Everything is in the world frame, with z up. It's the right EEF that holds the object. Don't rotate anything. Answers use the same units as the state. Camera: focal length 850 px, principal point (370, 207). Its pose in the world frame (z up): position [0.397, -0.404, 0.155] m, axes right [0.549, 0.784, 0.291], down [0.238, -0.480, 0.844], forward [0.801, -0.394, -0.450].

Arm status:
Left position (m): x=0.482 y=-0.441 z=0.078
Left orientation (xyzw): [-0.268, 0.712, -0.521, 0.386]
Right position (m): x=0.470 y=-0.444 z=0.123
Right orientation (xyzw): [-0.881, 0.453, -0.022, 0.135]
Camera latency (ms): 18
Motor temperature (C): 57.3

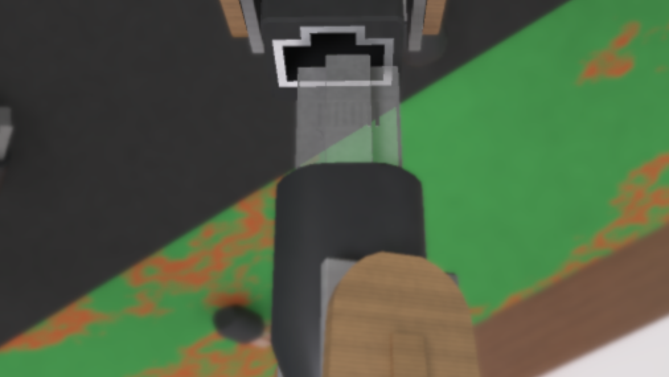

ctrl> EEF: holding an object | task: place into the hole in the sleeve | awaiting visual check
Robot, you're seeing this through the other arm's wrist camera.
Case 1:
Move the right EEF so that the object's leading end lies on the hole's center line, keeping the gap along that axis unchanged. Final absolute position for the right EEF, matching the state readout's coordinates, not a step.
x=0.468 y=-0.444 z=0.123
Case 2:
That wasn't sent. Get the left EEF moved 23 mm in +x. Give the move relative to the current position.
x=0.023 y=0.000 z=0.000
